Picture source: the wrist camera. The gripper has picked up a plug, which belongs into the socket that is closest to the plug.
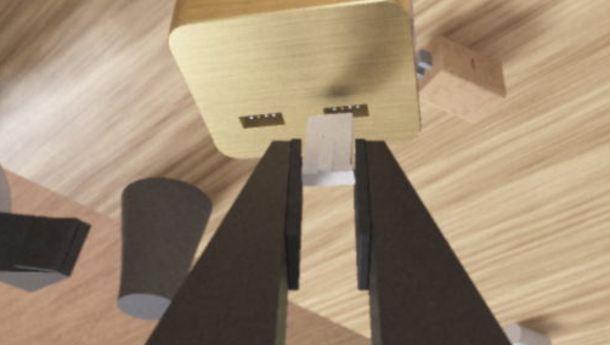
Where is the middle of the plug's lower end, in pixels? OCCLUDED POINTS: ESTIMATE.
[331, 119]
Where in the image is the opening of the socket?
[346, 112]
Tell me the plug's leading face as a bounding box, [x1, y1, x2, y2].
[307, 112, 354, 126]
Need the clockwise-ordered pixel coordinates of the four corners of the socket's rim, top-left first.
[322, 108], [367, 103], [369, 116], [325, 120]
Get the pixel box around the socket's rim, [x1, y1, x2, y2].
[322, 103, 369, 120]
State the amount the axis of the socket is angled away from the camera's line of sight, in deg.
48.5
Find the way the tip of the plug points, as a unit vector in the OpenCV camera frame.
[0.05, -0.80, 0.60]
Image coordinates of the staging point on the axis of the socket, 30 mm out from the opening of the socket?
[346, 211]
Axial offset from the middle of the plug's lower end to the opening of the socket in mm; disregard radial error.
4.2 mm
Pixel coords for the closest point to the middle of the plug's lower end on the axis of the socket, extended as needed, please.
[346, 124]
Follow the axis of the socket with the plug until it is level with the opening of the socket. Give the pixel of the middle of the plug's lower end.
[331, 106]
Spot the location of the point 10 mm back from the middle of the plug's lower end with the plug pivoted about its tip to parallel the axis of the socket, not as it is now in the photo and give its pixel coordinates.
[330, 151]
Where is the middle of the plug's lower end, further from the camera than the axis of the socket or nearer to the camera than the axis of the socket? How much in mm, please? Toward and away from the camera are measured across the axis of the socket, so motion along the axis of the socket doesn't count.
2.0 mm nearer
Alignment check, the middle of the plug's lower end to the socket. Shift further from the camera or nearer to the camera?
further
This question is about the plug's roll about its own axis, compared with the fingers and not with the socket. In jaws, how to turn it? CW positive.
+8.9°
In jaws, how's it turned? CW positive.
-8.9°
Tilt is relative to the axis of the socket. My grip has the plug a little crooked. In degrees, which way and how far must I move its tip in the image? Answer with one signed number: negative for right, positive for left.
2.1°
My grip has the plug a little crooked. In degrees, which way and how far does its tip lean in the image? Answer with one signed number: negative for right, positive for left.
-2.1°
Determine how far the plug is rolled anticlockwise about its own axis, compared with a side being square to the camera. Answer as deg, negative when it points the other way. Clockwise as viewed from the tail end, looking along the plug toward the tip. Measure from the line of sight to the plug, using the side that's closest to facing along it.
+11.1
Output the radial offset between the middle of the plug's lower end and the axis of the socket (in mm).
4.2
